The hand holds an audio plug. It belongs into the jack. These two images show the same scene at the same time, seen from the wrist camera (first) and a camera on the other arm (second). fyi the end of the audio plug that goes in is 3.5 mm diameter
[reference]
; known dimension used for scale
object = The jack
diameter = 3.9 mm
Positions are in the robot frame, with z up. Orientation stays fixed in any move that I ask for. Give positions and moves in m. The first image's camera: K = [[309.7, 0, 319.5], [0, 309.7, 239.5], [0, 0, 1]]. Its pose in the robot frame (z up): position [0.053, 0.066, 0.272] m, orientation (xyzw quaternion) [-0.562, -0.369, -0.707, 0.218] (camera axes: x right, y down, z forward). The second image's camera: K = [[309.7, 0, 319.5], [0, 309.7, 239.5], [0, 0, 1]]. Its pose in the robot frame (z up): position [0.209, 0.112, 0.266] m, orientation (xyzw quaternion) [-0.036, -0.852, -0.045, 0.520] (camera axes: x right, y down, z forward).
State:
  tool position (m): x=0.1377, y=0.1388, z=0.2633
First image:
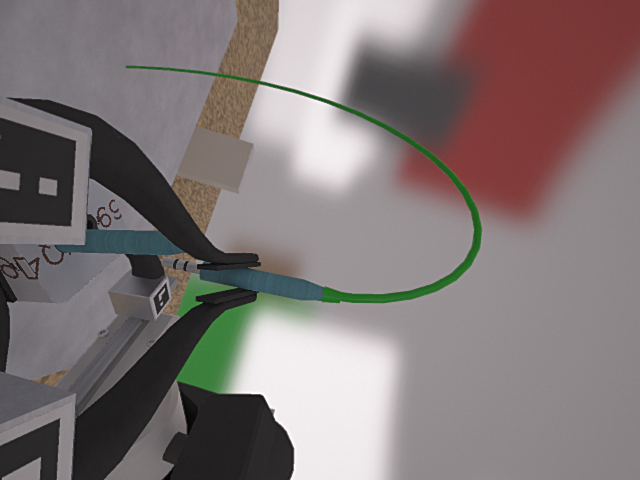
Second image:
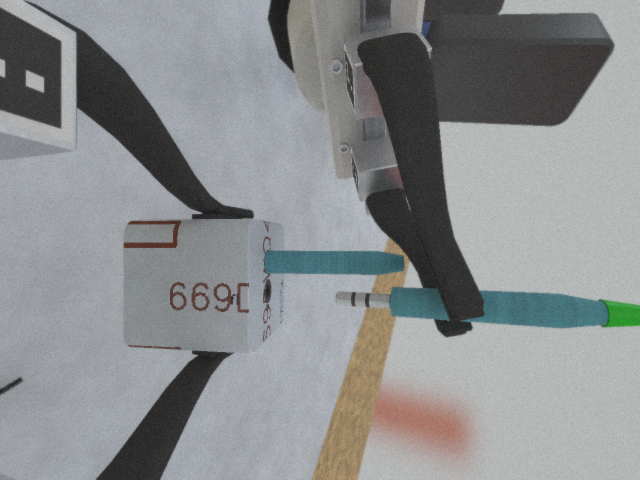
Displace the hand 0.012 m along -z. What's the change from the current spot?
x=0.0000, y=0.0000, z=-0.0120
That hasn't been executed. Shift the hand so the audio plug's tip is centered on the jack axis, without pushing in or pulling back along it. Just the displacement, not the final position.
x=-0.0122, y=0.0023, z=-0.0043
